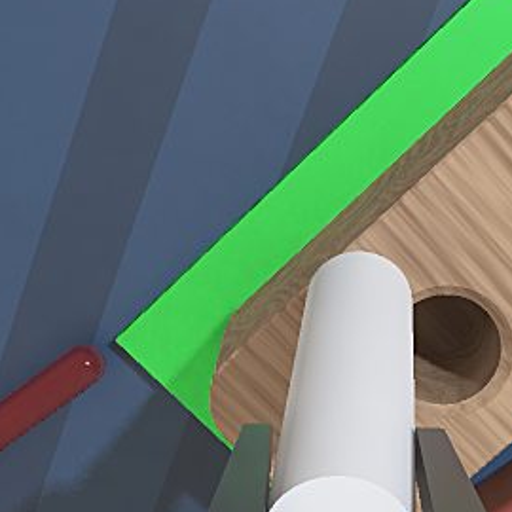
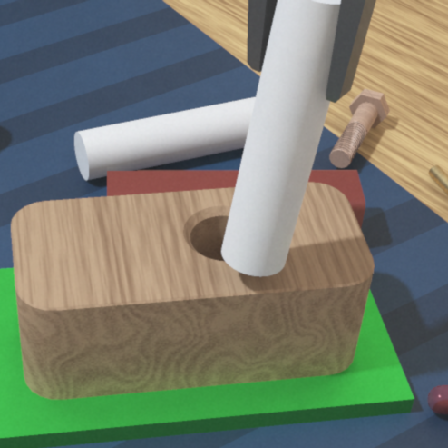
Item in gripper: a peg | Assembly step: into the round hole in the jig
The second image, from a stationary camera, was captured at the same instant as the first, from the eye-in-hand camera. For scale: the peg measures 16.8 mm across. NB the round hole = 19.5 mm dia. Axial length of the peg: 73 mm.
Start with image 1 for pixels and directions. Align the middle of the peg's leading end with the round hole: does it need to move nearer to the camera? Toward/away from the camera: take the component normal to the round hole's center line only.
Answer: No
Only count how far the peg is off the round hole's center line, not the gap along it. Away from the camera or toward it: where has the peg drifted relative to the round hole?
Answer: Toward it
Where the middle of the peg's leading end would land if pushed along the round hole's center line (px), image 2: [251, 275]
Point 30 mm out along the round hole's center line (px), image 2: [234, 141]
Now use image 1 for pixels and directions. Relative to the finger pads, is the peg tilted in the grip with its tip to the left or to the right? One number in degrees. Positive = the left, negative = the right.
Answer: -3
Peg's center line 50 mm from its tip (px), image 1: [347, 446]
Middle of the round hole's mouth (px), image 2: [225, 232]
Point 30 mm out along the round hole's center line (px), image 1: [465, 412]
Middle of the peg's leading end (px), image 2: [253, 255]
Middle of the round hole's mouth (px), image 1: [445, 353]
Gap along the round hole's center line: 7.0 mm
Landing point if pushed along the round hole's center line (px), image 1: [358, 291]
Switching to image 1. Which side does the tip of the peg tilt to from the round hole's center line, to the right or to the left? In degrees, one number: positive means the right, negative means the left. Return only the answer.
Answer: +5
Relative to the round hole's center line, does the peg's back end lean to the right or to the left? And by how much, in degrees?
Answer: Left, 5 degrees
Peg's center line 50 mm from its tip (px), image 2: [297, 82]
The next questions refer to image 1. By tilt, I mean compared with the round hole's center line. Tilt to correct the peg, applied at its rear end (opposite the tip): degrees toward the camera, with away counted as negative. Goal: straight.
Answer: 6°
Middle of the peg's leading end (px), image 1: [359, 301]
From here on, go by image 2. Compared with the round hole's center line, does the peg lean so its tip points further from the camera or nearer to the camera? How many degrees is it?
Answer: Nearer, 4 degrees
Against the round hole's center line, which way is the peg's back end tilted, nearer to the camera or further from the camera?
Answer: Further
